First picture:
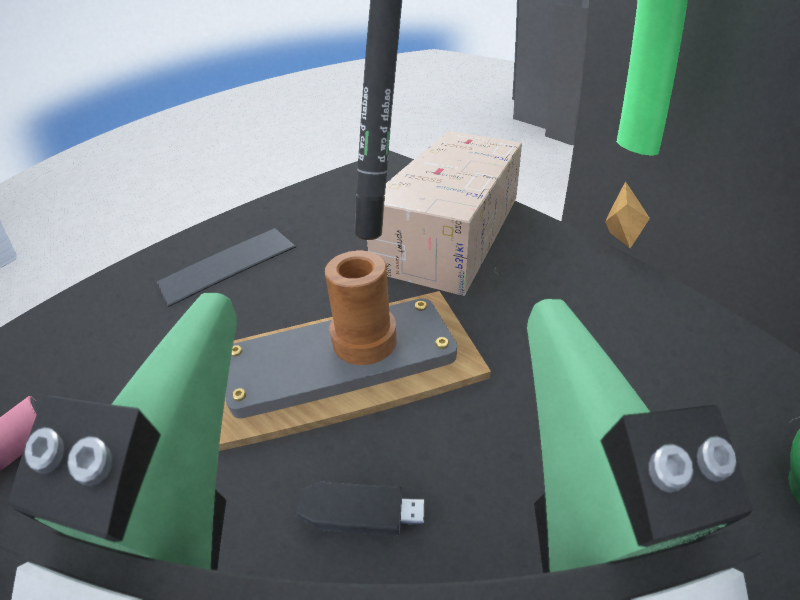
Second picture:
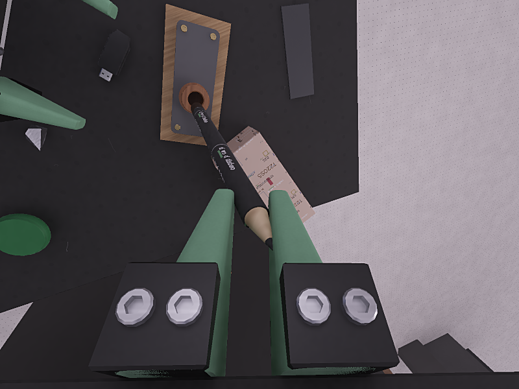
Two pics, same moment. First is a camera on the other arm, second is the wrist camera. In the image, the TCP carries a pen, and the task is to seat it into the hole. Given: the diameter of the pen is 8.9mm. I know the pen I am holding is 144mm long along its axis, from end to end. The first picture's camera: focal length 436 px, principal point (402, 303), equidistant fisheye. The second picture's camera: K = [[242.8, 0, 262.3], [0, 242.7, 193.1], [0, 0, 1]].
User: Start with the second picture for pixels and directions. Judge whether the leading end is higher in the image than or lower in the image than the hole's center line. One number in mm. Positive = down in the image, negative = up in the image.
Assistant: +5.4

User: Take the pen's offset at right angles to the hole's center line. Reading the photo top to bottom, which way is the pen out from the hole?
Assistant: Toward the bottom

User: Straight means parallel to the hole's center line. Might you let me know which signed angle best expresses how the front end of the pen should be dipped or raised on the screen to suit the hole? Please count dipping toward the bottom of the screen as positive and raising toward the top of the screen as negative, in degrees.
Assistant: +10.3°

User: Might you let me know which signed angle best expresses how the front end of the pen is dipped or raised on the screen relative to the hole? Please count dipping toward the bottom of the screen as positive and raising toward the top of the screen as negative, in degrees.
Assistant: -10.3°

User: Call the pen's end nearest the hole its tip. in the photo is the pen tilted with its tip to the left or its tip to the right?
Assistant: left

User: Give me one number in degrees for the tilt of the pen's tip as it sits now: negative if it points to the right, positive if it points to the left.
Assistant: +3.9°
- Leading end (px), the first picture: (368, 235)
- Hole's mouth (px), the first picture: (355, 267)
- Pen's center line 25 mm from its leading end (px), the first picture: (373, 159)
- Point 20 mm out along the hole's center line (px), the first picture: (349, 213)
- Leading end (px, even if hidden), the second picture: (196, 108)
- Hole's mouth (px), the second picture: (195, 99)
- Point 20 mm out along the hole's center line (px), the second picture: (197, 101)
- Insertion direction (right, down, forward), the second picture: [-0.29, -0.38, 0.88]
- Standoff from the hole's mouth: 10.4 mm
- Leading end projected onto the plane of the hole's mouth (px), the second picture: (196, 107)
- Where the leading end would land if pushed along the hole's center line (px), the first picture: (370, 262)
